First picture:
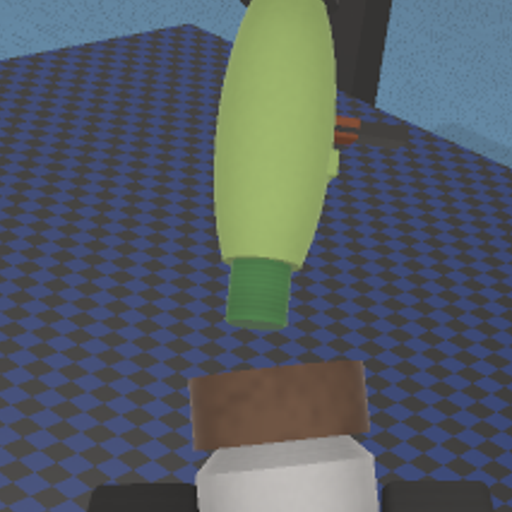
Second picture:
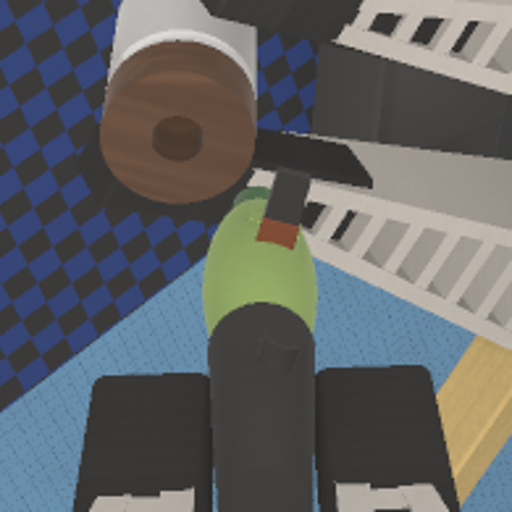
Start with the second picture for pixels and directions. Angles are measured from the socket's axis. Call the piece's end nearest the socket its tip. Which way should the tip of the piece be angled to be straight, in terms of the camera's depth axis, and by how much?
Toward the camera, 12°

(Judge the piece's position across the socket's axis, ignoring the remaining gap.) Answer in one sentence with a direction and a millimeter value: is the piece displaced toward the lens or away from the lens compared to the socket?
It is displaced 5.5 mm away from the lens.

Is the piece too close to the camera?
No.

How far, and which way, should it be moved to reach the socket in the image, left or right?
8.1 mm left
